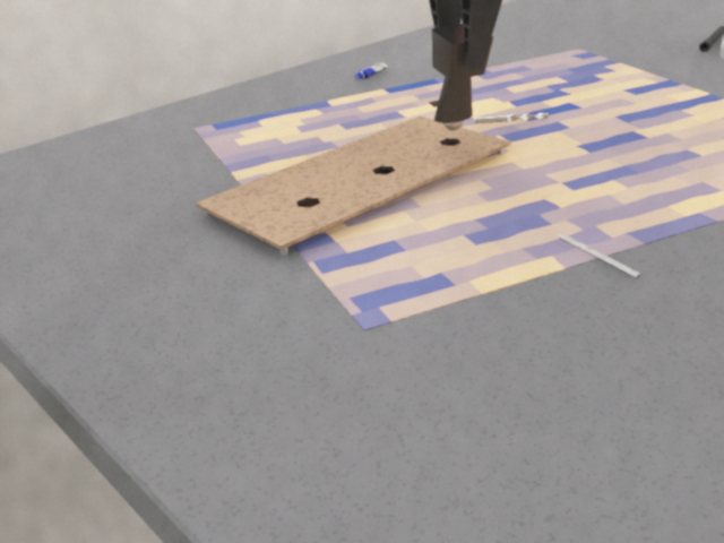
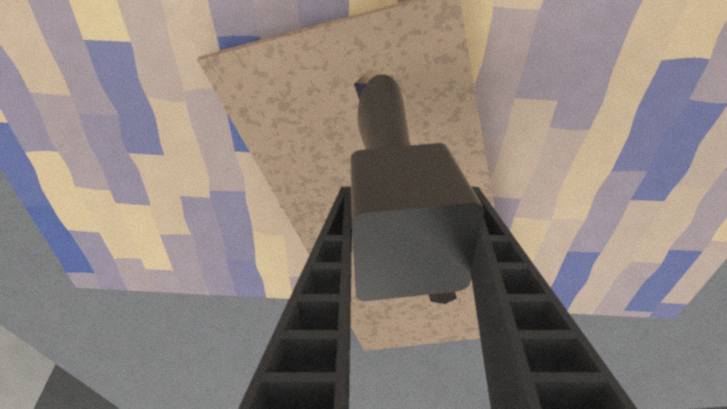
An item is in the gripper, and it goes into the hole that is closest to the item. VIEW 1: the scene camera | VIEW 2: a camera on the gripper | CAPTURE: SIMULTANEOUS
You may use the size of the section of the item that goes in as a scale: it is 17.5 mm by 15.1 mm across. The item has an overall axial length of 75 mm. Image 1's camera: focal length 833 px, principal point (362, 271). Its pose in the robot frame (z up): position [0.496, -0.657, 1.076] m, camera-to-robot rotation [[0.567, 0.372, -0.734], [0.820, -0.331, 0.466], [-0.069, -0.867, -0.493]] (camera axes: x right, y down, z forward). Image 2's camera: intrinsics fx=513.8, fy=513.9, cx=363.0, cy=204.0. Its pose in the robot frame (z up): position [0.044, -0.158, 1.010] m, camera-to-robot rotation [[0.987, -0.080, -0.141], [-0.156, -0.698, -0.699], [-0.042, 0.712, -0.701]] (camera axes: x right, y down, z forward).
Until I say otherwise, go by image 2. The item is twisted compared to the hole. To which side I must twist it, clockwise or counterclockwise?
Counterclockwise
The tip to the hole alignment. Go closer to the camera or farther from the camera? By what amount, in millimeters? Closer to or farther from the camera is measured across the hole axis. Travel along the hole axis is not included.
farther, 1.6 mm
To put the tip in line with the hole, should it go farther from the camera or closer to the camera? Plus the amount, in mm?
farther, 1.6 mm
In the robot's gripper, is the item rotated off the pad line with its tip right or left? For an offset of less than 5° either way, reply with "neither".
left
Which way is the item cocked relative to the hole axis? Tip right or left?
left
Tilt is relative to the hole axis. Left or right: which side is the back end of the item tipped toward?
Right
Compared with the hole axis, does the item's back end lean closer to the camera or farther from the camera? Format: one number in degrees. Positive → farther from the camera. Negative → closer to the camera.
-2
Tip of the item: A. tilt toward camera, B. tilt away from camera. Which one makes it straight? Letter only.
A
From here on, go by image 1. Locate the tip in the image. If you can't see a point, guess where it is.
(452, 128)
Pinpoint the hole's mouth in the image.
(450, 142)
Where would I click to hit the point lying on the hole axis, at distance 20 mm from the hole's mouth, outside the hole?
(449, 117)
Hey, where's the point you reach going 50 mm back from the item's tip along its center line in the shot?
(458, 66)
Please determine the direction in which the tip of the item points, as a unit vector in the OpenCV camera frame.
[-0.03, 0.80, 0.60]
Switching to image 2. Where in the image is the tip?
(377, 102)
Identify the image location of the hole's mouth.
(376, 89)
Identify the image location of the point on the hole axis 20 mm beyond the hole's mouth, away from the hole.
(374, 120)
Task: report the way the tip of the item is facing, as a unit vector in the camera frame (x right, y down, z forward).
[-0.11, -0.68, 0.72]
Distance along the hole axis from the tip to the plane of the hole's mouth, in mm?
11.0 mm
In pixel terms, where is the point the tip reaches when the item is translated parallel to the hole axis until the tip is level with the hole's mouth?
(378, 85)
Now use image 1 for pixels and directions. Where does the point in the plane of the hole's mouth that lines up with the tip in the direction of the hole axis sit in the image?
(452, 141)
